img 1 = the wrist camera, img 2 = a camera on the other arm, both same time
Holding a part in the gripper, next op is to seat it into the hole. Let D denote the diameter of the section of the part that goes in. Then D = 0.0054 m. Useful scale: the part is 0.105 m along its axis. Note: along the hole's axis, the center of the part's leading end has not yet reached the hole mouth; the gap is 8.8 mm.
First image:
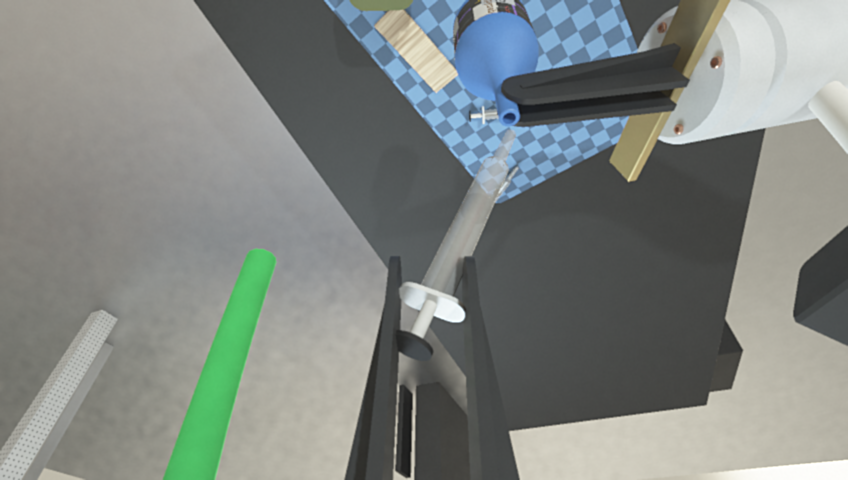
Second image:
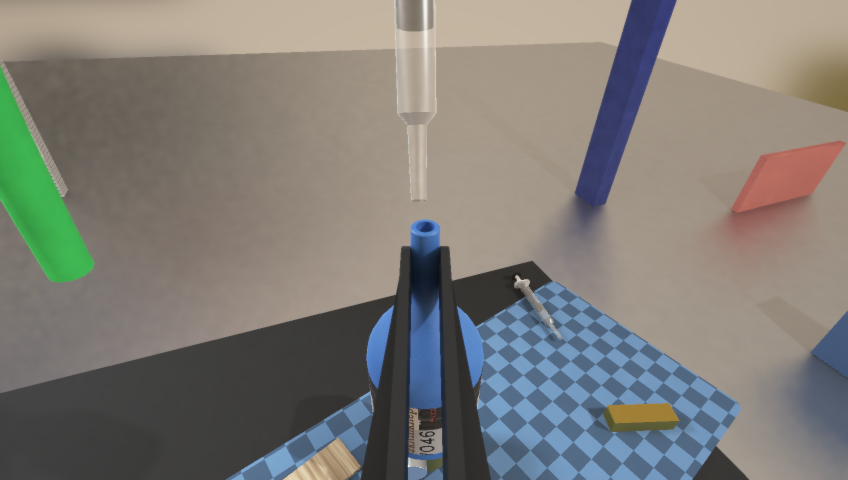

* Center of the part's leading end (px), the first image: (511, 133)
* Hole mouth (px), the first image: (509, 118)
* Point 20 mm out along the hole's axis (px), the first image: (515, 146)
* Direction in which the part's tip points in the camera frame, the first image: [0.38, -0.70, 0.60]
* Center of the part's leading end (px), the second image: (418, 200)
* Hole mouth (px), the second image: (425, 226)
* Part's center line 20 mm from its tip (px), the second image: (417, 126)
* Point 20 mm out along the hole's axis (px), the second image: (425, 163)
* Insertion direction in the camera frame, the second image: [0.00, 0.82, 0.58]
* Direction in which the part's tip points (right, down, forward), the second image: [0.02, 0.97, 0.23]
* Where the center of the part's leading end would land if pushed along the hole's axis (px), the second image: (419, 226)
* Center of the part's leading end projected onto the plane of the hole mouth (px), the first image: (508, 122)

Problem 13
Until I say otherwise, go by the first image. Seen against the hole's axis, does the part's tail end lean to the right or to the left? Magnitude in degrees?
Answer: 21° left

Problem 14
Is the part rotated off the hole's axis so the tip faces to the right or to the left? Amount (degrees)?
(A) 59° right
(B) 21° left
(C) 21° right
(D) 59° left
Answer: C

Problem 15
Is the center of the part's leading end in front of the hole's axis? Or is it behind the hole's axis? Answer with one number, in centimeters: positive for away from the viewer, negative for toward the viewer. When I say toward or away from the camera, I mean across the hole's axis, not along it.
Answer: 0.17

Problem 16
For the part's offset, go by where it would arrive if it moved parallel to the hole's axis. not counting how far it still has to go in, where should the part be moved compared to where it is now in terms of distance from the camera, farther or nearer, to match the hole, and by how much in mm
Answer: nearer, 1.7 mm
